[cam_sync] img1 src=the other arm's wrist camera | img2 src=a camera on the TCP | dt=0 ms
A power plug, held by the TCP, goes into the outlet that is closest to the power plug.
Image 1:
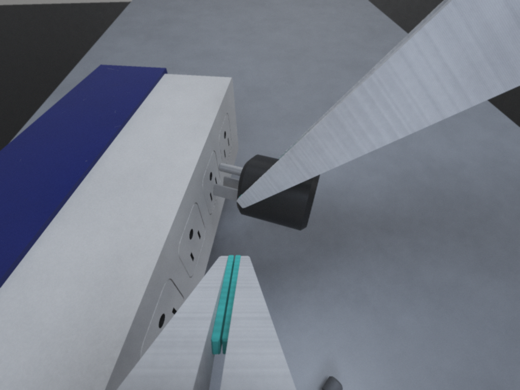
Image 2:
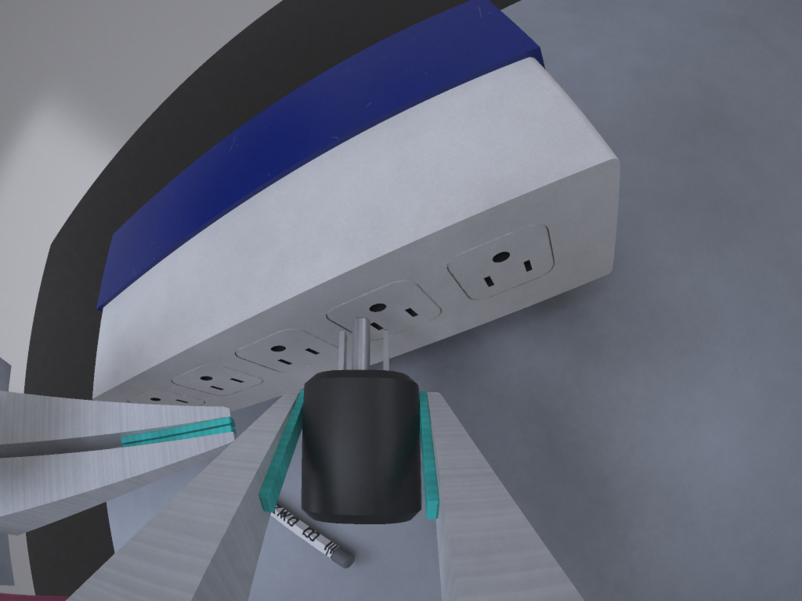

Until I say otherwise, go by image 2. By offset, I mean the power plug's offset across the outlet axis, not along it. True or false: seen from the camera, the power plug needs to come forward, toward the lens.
False

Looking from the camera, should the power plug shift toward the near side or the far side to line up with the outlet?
Far side

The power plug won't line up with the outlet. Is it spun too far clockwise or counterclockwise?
It's spun 25° too far clockwise.

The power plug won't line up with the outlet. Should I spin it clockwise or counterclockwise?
Spin it 25° counterclockwise.

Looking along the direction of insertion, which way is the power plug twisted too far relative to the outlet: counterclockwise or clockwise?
clockwise

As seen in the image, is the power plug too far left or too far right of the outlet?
Too far left

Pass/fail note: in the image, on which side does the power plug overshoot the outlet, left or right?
Left

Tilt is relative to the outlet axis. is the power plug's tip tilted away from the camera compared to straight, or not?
no

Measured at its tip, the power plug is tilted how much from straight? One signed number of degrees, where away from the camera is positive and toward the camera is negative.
-5°

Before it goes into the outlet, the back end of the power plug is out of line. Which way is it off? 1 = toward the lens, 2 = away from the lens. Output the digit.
2

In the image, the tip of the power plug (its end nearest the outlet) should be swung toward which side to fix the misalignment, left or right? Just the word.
left

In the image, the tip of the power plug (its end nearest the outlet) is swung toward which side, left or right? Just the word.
right
